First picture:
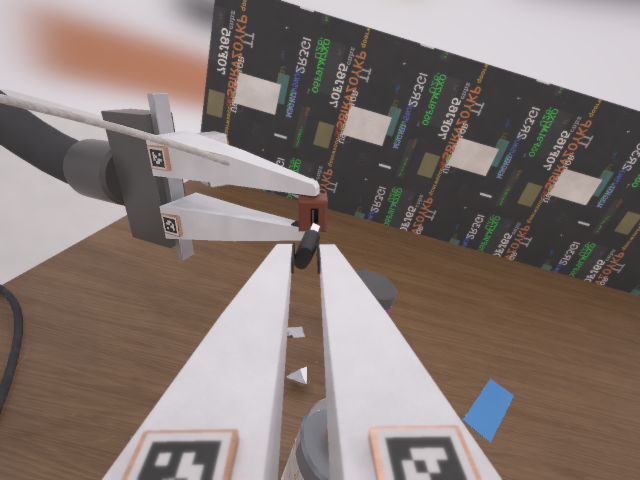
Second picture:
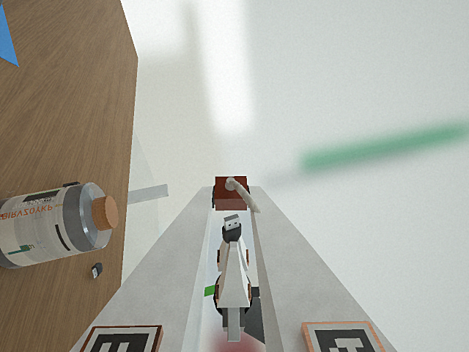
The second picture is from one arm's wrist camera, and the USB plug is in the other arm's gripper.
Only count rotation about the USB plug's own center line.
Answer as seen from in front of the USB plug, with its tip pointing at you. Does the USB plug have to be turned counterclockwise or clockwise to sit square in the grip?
clockwise

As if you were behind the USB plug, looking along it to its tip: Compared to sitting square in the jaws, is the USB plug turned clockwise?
yes

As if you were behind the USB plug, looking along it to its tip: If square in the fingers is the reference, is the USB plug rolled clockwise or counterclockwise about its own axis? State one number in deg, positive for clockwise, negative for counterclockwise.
21
